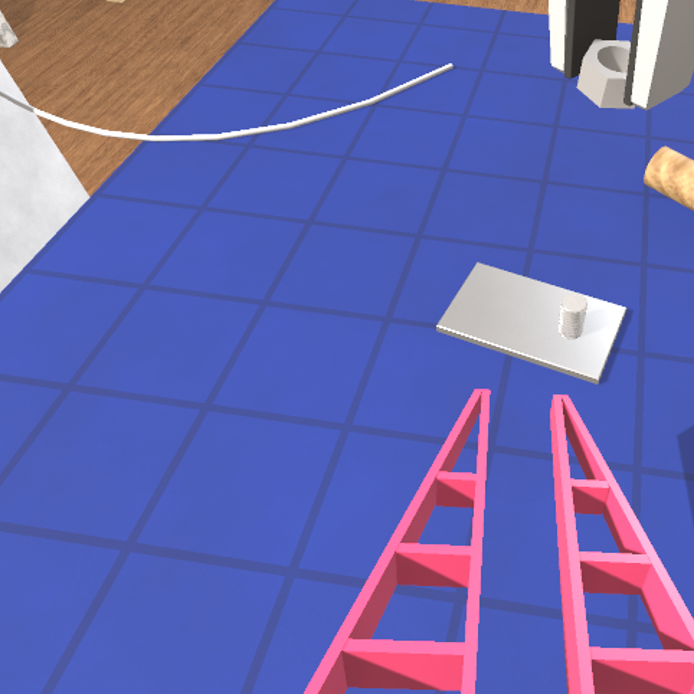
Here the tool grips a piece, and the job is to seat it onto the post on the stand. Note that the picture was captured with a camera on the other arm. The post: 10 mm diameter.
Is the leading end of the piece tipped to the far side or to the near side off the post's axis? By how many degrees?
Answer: far side, 5°
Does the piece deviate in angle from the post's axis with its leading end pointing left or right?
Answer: left
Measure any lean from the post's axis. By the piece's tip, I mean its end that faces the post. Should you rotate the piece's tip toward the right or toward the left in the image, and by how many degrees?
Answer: Toward the right, 6°
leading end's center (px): (610, 89)
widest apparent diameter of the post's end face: 26 px
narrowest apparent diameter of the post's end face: 19 px
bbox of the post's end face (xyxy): [561, 292, 587, 311]
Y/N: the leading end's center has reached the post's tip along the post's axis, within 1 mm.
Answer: no
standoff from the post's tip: 8.13 cm
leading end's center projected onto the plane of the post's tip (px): (577, 301)
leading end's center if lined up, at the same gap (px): (606, 90)
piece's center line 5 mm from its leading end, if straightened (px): (613, 70)
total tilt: 8°
